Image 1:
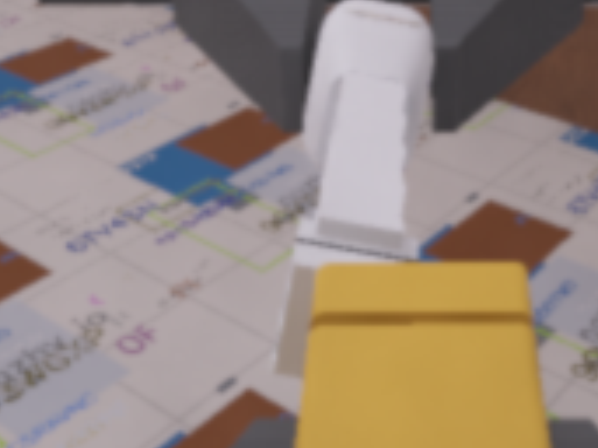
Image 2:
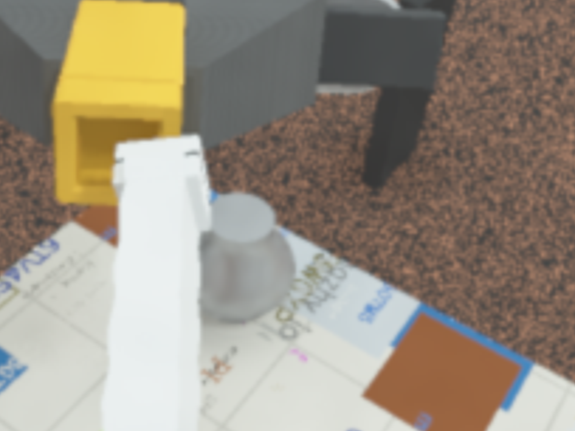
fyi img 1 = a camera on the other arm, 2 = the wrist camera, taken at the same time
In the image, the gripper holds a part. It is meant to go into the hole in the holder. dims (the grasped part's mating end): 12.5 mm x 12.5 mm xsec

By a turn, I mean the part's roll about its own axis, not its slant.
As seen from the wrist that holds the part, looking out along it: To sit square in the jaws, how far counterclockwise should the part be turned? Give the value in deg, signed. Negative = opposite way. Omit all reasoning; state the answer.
-12
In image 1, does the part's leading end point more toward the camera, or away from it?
Toward
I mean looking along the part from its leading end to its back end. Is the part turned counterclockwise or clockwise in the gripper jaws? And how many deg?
Clockwise, 12°
